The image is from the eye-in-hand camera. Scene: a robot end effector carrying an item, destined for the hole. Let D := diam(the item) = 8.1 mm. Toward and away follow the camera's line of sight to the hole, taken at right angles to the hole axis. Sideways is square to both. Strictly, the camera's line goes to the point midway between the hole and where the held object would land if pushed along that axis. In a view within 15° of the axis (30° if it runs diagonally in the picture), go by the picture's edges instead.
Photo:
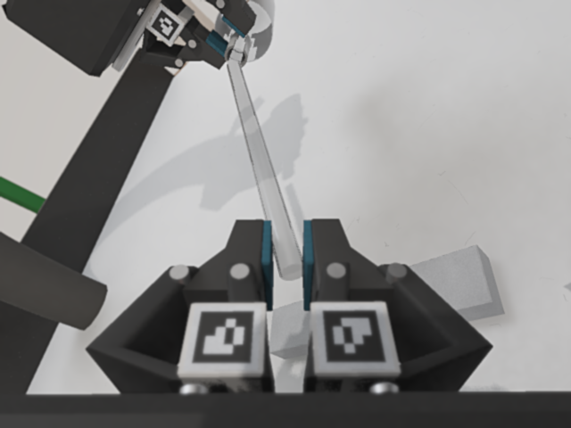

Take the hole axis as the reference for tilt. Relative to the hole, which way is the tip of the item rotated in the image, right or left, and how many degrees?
Left, 13 degrees
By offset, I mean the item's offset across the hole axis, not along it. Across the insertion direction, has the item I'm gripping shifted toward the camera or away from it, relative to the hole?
It has shifted away from the camera.
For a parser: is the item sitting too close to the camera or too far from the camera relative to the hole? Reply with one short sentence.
It is too far from the camera.
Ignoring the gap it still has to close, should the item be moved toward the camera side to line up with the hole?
Yes
